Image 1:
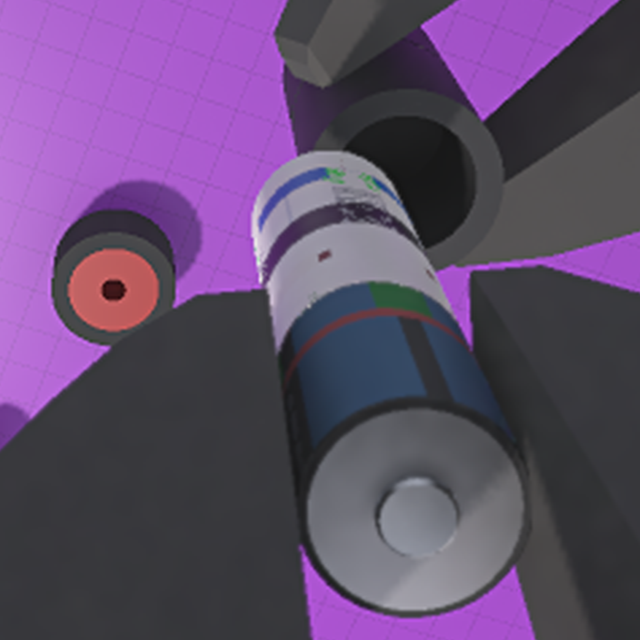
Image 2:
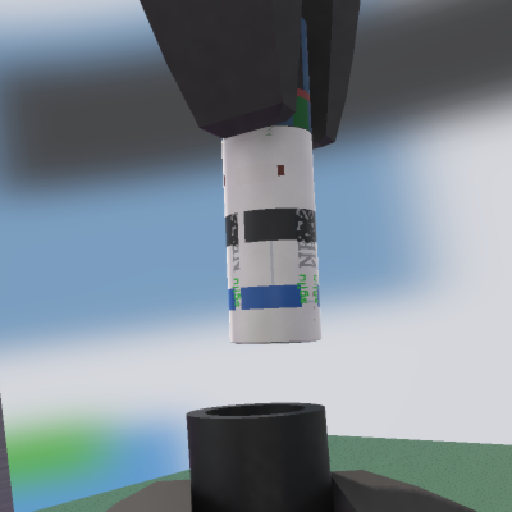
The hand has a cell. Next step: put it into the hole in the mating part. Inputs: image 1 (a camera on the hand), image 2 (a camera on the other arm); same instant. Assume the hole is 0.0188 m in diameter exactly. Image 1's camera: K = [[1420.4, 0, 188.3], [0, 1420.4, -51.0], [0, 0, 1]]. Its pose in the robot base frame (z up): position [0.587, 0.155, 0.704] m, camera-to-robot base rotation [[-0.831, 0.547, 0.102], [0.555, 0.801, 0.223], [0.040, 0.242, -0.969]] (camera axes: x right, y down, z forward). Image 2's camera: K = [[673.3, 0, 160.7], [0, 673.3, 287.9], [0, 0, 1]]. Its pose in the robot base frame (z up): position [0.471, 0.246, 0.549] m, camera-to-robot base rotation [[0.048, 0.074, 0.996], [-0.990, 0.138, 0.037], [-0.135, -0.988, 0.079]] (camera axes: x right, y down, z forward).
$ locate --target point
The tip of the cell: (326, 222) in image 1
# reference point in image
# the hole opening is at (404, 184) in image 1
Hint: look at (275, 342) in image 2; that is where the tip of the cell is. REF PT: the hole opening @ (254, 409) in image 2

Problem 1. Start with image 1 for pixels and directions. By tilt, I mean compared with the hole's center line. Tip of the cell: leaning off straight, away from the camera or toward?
Away
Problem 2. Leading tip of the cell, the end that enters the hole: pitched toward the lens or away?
Away
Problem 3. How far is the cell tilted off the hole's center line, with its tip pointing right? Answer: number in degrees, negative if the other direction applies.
-2
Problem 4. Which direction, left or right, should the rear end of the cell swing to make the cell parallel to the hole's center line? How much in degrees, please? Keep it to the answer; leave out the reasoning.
Left, 2°
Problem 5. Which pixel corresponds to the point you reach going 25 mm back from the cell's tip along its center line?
(351, 303)
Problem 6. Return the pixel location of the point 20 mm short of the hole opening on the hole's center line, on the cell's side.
(429, 245)
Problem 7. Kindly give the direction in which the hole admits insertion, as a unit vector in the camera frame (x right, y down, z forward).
[0.01, -0.19, 0.98]
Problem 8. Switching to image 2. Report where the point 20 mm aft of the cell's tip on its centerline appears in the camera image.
(271, 244)
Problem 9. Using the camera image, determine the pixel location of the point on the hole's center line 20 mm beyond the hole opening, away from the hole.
(246, 303)
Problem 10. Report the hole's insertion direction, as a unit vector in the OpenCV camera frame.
[0.06, 0.99, -0.08]
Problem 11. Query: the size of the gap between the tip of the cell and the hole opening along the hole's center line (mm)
12 mm
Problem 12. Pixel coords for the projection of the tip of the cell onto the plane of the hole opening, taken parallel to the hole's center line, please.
(280, 403)
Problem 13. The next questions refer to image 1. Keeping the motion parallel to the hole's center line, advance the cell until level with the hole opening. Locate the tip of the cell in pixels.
(318, 186)
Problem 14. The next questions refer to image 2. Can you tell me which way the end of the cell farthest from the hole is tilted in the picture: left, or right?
Right
